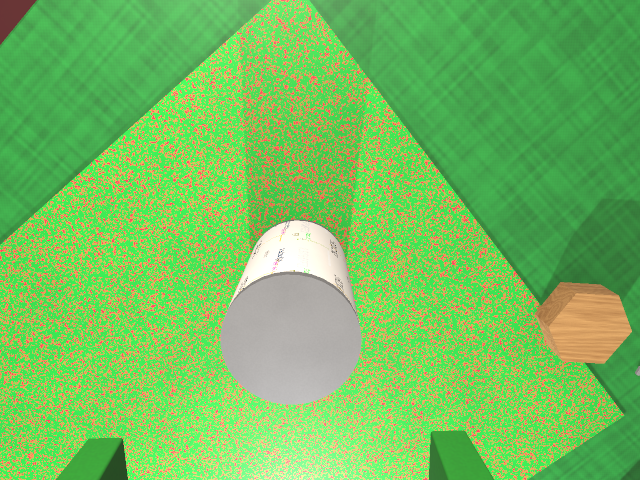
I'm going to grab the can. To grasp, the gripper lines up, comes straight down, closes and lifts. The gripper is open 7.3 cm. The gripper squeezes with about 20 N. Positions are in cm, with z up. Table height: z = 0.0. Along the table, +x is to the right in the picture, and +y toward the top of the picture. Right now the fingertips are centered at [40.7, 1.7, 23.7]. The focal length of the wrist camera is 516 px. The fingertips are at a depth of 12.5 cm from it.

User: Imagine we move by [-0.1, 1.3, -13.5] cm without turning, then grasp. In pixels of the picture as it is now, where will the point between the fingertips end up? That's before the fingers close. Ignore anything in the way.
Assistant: [294, 260]

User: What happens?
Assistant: It slips out as the fingers close.
